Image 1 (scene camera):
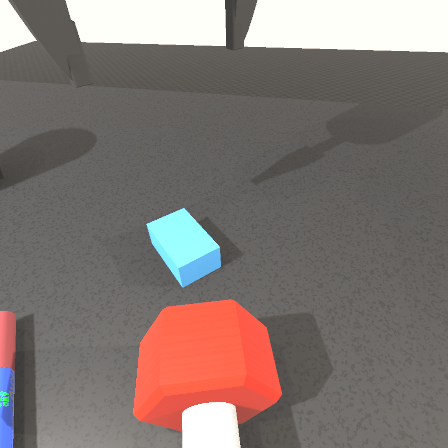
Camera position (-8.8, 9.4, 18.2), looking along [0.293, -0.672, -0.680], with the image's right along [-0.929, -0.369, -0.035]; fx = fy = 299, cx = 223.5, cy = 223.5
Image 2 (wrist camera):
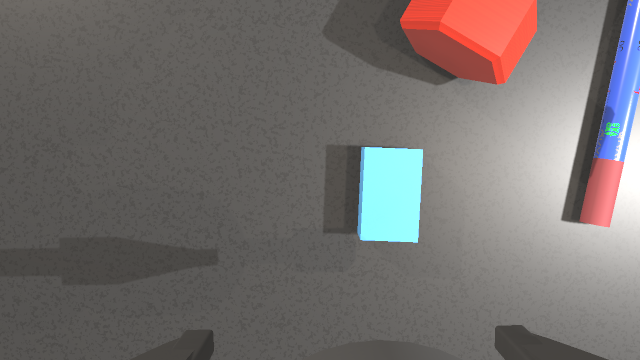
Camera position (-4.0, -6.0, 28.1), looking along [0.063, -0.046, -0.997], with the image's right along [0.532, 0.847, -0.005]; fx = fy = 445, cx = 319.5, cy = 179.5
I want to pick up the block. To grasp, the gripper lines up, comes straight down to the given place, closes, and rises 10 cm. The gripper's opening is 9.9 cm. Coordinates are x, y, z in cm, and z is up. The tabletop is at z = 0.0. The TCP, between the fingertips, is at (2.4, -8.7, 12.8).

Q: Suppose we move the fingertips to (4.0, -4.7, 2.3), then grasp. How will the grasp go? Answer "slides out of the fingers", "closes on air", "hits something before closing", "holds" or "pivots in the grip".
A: closes on air
